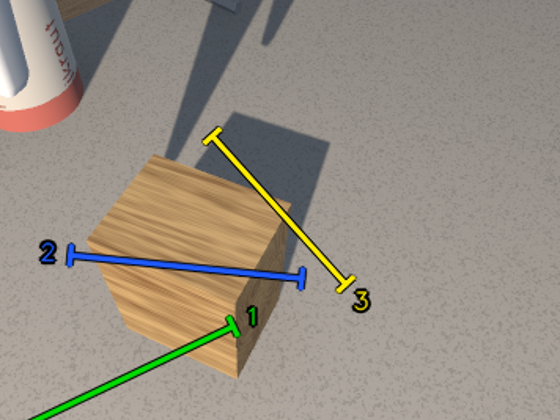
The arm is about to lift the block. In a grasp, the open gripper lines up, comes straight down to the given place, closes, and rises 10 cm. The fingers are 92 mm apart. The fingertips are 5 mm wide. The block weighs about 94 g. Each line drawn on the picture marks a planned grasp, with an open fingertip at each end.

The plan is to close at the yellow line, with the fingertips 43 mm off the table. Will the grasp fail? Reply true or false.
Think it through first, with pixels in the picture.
Open fingertips: (212, 136) and (345, 284)
Way in: clear.
Between the pads: nothing. They close 5 mm to the side of it.
Answer: true
